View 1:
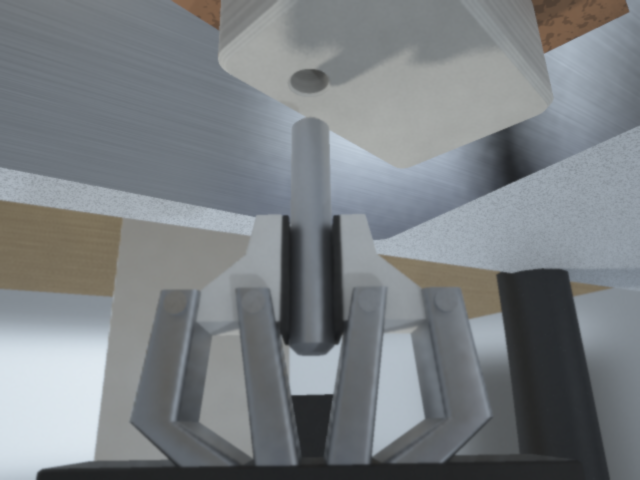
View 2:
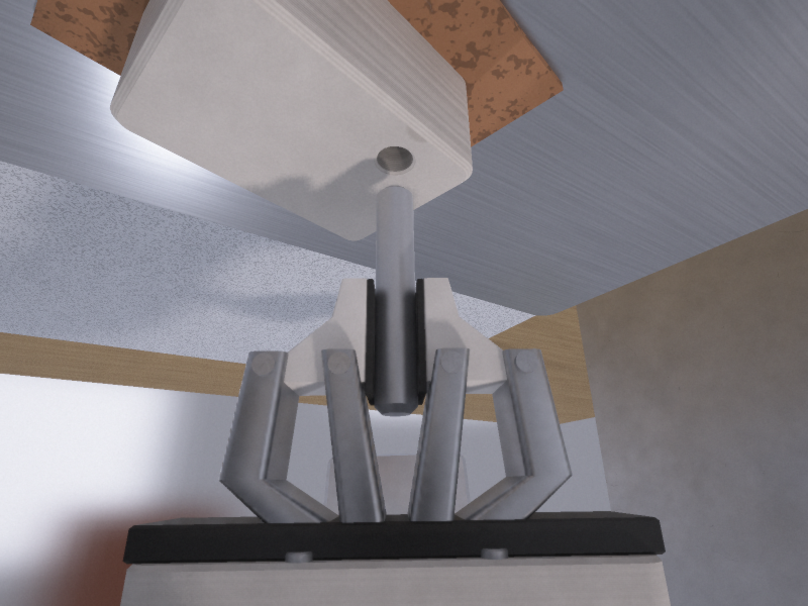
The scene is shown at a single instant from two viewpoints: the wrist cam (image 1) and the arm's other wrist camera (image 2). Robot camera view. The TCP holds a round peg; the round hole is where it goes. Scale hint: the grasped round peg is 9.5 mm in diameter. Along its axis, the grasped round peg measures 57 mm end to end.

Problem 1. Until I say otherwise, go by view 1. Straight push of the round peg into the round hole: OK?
No. Swing the round peg's back end 2.5° away from the camera, pivoting on its leading end. Move the round peg 1 mm towards the camera. Then push it straight in.
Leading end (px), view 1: (310, 124)
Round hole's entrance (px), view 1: (309, 83)
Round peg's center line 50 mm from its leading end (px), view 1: (311, 320)
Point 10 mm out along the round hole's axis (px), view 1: (310, 116)
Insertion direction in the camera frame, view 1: [-0.03, -0.94, 0.33]
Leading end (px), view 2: (394, 192)
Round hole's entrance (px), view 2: (394, 161)
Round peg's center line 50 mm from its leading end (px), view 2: (396, 381)
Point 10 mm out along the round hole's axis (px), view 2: (394, 190)
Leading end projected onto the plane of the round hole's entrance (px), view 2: (395, 158)
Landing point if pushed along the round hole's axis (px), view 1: (309, 86)
